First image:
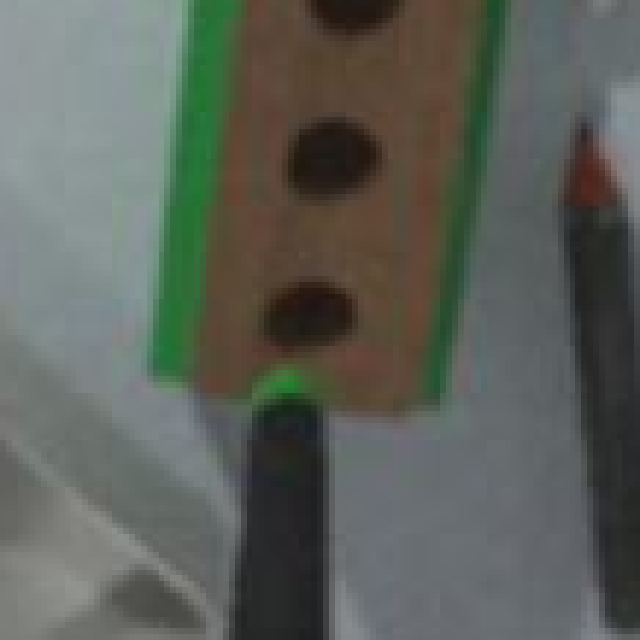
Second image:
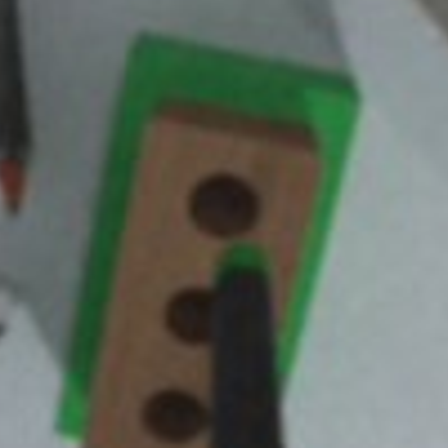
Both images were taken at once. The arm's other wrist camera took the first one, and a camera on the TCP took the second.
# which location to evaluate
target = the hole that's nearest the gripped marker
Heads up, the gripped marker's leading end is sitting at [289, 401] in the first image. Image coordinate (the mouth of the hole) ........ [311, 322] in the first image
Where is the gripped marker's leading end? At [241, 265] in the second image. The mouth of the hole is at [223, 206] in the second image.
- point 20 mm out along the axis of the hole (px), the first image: [314, 362]
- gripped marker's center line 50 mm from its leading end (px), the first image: [283, 532]
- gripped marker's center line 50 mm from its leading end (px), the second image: [244, 379]
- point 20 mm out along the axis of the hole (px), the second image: [221, 234]
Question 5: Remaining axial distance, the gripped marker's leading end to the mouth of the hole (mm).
Unclear at this size: about 25 to 55 mm. A closer look would settle it.
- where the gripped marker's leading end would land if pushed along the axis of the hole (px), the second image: [242, 209]
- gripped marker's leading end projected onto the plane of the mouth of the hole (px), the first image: [287, 321]
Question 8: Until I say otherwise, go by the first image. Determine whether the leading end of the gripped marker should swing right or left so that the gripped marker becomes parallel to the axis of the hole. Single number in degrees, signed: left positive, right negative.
1.3
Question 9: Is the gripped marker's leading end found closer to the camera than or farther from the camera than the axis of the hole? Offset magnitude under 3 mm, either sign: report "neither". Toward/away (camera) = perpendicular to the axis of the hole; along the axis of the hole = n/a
neither
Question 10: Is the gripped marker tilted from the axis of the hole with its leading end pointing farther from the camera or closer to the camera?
farther
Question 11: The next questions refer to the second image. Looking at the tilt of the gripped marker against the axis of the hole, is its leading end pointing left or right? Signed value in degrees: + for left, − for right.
1.3
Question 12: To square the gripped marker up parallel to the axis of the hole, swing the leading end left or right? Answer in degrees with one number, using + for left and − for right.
-1.3
